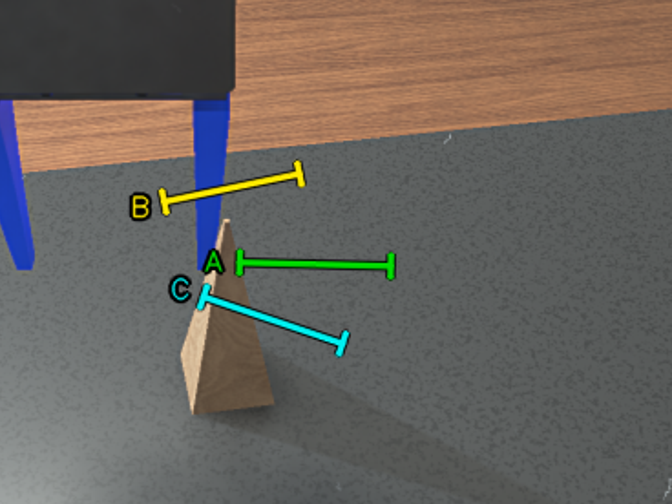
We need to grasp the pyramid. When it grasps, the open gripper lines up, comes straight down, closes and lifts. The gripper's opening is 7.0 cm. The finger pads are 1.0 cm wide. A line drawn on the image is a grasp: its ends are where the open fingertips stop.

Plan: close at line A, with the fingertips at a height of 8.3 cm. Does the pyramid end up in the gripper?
No
